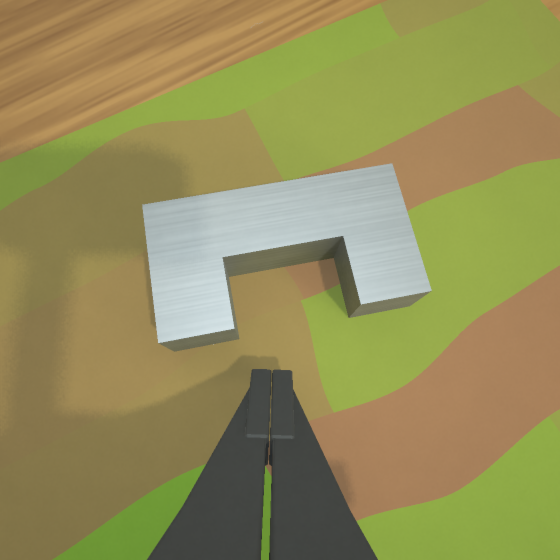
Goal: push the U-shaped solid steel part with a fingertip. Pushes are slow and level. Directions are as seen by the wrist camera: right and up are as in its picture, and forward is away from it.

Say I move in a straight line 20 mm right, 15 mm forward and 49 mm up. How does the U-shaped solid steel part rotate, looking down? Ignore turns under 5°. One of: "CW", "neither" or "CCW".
CCW

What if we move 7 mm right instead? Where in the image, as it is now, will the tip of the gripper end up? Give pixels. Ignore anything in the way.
(293, 382)

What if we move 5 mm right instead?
(288, 383)

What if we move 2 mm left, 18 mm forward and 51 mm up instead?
(266, 221)
